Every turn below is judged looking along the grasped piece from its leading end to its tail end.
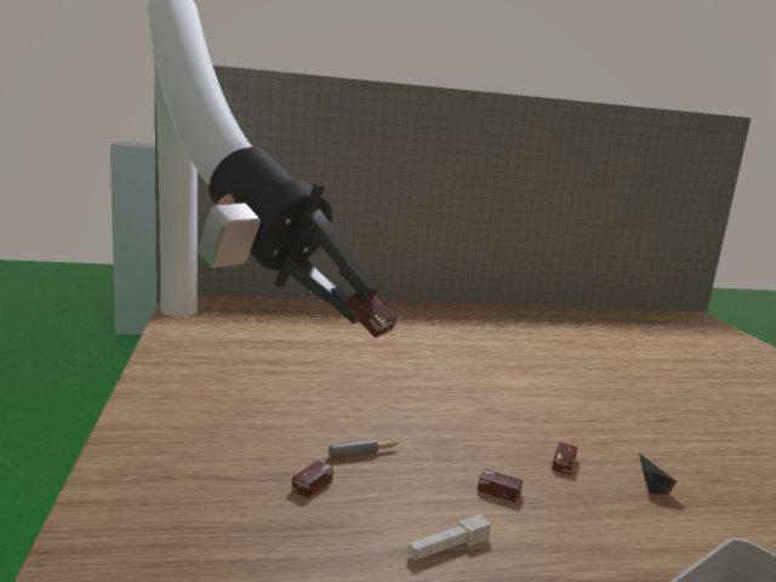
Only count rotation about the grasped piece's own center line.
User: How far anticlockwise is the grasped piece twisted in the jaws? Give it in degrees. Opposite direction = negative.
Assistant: 12
